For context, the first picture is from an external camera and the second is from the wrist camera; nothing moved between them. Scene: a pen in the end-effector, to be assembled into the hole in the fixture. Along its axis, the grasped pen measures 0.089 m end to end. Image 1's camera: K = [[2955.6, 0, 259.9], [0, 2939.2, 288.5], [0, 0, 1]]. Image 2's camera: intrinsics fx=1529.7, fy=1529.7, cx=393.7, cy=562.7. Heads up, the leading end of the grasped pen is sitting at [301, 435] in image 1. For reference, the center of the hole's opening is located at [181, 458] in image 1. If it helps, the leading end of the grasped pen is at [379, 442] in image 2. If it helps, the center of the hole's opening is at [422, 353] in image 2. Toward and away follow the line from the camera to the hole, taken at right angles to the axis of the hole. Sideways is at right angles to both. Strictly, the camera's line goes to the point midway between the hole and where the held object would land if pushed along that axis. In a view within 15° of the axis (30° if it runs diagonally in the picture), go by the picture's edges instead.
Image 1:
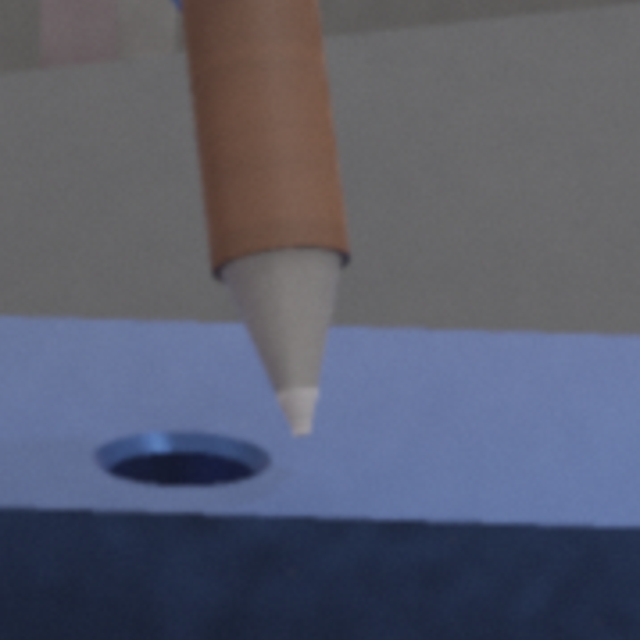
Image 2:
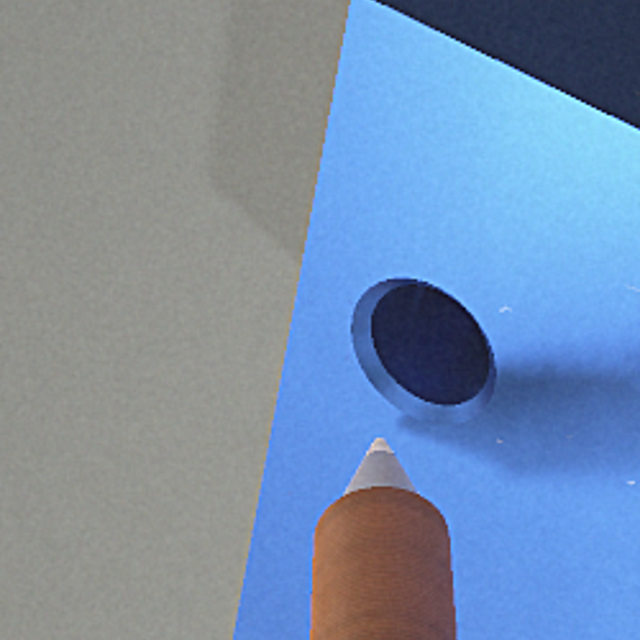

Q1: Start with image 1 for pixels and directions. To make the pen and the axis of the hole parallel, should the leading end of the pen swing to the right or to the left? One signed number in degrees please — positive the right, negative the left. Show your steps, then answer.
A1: Leading end at [301, 435]
30 mm back along its center line: [257, 70]
If it were straight, that would be at [313, 51]
The difference has a component of 53.5 px to the left
At about 13.03 px/mm, that's 53.5 / 13.03 = 4.1 mm
Its rear end leans asin(4.1 / 30) = 8° that way, so its leading end points to the right
Final answer: -8
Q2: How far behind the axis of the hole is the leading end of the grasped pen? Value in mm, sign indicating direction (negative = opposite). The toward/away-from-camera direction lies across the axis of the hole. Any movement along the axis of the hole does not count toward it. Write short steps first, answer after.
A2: Image 1: leading end at [301, 435], hole at [181, 458]
Image 2: leading end at [379, 442], hole at [422, 353]
Let g be the gap along the axis, d the offset away from image 1's camera, and s the offset to the right in image 1
s ≈ 9.2 mm
In image 1 it looks 1.9 mm out along the axis: 0.95 g + 0.31 d - 0.01 s = 1.9
In image 2 it looks 2.9 mm across the axis (down is positive): 0.91 d + 0.41 s = 2.9
Solving: g = 2.4 mm, d = -1.0 mm
Final answer: -1.0
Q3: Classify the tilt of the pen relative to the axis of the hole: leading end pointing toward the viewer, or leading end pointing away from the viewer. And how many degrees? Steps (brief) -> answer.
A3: If it were straight, the pen would be seen about 72° from end-on
It's seen about 102° from end-on
Its rear end leans 102 - 72 = 30° away from the viewer, so its leading end points toward the viewer
Final answer: toward, 30 degrees
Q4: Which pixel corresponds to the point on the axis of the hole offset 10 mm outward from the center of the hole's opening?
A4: [184, 334]
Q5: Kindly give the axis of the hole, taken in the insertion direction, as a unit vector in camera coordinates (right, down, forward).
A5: [-0.03, 0.97, 0.26]
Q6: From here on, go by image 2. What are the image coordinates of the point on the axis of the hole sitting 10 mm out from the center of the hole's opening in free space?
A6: [360, 414]
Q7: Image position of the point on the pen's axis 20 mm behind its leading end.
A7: [382, 592]
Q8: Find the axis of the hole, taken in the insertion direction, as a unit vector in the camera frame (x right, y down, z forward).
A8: [0.50, -0.57, 0.65]
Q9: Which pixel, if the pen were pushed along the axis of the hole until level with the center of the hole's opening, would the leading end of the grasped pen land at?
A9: [393, 428]
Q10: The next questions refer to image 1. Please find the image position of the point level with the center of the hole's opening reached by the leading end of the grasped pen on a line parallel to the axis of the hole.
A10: [301, 465]
